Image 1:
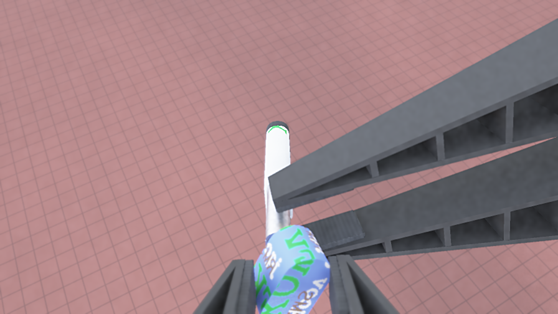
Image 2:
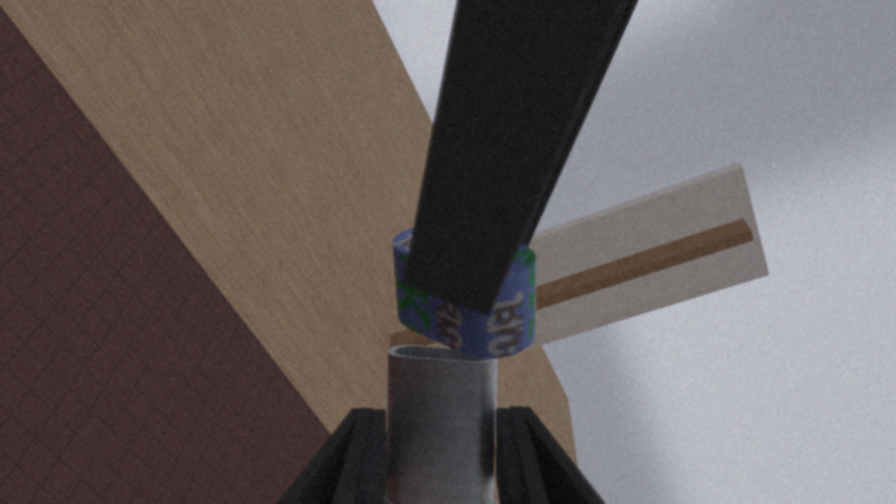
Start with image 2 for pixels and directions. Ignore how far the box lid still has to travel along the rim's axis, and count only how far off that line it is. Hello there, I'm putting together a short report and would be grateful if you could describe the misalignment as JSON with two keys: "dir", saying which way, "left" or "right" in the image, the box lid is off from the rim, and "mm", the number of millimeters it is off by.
{"dir": "right", "mm": 3.1}
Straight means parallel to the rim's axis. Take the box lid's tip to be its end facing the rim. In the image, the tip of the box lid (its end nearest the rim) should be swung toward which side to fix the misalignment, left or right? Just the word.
left
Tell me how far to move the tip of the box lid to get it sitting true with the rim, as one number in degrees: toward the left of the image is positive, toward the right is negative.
3°
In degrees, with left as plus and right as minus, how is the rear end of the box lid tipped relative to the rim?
+3°
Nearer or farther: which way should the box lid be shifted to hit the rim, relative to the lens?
Farther
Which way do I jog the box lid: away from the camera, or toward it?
away
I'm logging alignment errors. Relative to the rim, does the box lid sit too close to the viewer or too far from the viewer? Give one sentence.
It sits too close to the viewer.
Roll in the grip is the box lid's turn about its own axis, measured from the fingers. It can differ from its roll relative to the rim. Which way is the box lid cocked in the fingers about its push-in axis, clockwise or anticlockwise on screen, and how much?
clockwise, 31°
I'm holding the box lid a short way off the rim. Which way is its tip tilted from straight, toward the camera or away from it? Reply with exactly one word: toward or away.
away
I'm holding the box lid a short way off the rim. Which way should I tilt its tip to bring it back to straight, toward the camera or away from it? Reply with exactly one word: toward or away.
toward
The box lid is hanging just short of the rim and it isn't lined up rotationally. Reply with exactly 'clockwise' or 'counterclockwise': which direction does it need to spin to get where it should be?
counterclockwise
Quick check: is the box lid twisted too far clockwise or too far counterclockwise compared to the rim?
clockwise
